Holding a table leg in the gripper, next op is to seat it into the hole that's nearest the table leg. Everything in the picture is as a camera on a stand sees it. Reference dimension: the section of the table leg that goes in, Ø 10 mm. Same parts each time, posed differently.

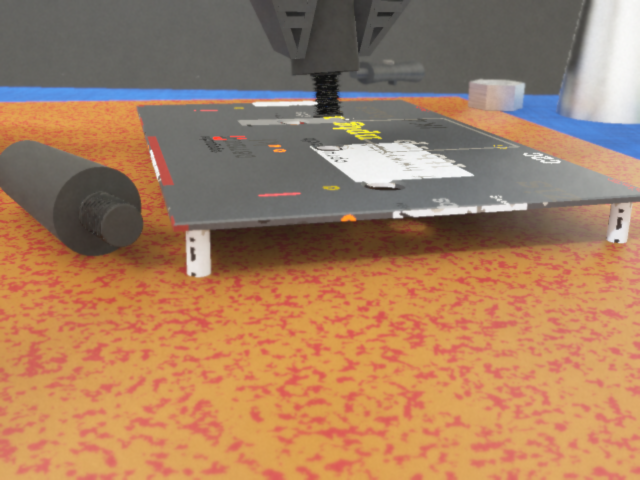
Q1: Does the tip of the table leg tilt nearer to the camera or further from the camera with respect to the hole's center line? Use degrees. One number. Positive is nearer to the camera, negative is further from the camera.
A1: 7
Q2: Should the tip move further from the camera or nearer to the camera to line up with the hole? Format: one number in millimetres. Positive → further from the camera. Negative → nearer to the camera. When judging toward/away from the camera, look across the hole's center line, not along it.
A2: -1.3
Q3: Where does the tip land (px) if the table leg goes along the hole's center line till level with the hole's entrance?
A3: [327, 146]
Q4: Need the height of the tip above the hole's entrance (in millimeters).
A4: 9.2 mm

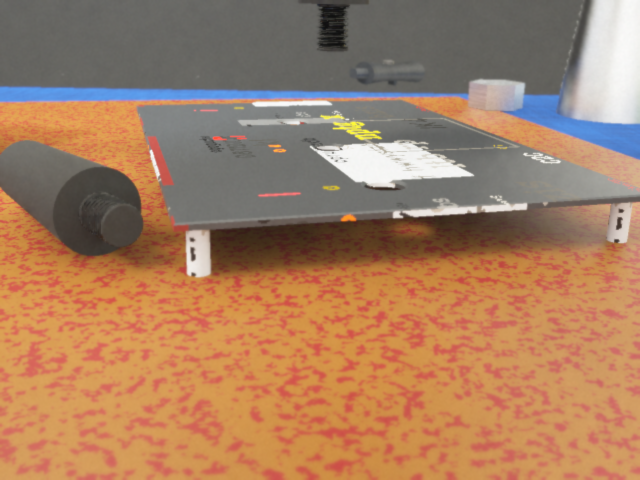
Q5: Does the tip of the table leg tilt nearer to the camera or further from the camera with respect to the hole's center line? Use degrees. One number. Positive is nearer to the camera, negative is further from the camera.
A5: 0
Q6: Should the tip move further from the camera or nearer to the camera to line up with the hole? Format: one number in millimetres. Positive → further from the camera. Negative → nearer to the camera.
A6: 0.0
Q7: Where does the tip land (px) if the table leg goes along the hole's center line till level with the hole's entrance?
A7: [330, 147]
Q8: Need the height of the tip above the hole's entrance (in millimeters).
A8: 29.1 mm

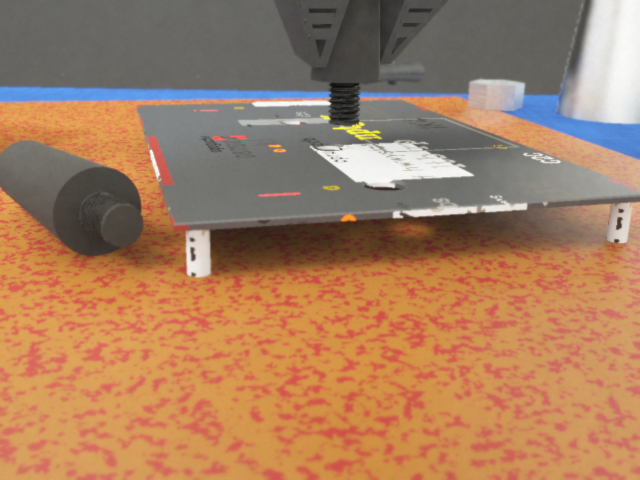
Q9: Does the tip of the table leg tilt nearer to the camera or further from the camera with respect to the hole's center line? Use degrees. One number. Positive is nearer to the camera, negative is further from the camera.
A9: 0
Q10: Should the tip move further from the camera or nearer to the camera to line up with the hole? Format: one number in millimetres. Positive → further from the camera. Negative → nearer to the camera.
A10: -0.3
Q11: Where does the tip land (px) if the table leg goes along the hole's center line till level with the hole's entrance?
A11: [343, 147]
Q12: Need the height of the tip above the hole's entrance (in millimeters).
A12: 7.5 mm

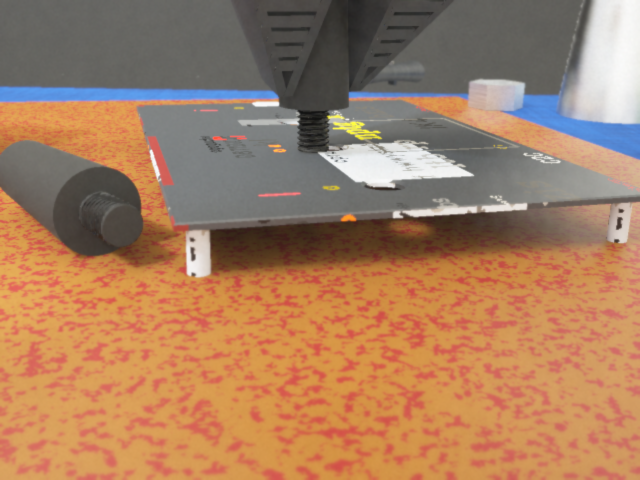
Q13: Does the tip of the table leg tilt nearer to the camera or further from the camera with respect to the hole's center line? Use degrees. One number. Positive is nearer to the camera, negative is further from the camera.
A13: 0
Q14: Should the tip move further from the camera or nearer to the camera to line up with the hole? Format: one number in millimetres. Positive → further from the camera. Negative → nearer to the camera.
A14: 6.7
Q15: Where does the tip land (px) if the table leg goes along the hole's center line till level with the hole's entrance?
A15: [313, 151]
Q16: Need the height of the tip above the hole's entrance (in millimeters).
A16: 0.4 mm

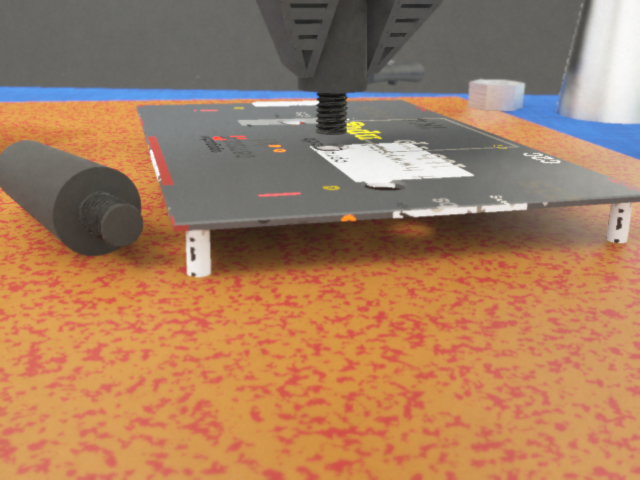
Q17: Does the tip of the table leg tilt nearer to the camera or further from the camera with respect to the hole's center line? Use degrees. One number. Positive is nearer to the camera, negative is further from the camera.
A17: 0
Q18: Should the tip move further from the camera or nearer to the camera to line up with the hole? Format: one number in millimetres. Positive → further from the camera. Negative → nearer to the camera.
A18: 0.0
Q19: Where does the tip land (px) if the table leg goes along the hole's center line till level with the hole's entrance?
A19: [330, 147]
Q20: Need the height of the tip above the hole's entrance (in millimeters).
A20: 4.6 mm

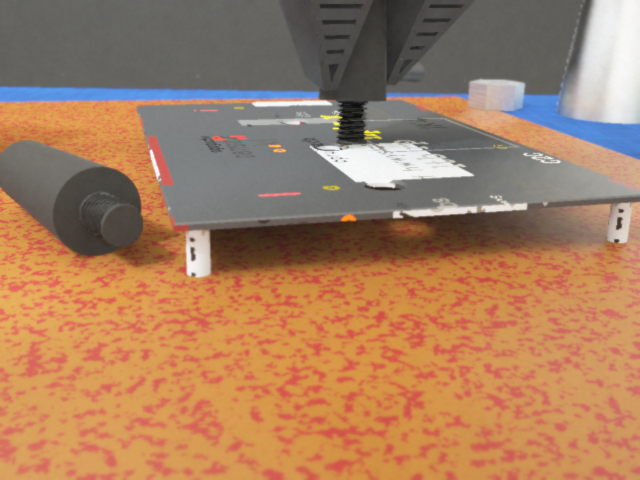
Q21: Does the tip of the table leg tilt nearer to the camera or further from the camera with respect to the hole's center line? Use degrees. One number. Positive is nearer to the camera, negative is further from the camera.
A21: 6
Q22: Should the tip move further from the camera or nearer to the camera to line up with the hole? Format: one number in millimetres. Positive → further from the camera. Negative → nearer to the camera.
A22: -1.6
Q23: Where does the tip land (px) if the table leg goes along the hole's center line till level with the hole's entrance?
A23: [351, 146]
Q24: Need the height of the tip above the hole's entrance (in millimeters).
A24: 1.1 mm

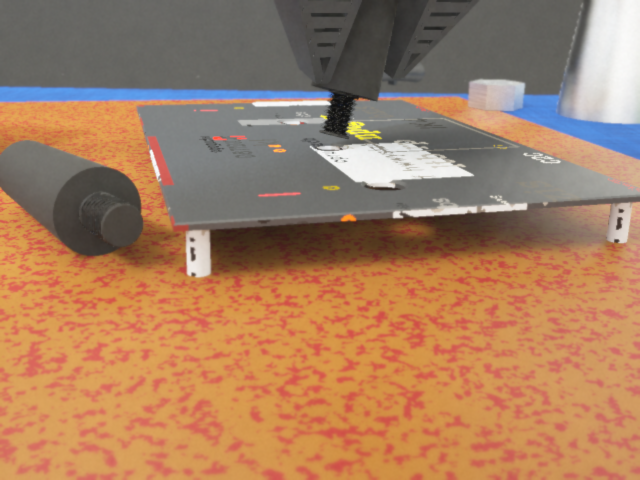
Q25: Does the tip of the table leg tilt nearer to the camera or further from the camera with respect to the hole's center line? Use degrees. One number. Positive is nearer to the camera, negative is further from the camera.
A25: 9
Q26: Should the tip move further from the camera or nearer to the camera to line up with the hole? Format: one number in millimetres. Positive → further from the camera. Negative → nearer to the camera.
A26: 1.3
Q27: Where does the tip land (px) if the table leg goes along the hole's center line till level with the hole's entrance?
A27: [333, 148]
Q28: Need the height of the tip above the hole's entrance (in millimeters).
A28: 3.8 mm

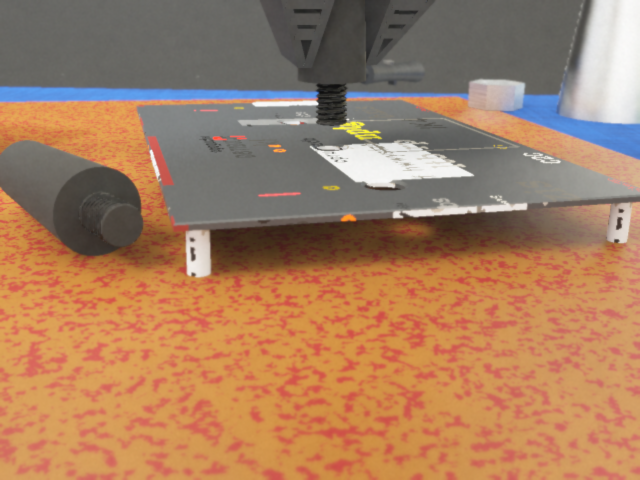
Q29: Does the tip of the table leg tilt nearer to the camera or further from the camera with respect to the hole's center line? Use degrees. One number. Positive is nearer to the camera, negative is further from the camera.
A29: -1
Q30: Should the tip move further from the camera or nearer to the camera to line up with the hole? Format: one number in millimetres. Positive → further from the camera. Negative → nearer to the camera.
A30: -2.1
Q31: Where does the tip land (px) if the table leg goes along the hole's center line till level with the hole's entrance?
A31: [330, 145]
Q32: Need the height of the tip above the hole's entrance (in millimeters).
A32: 7.1 mm
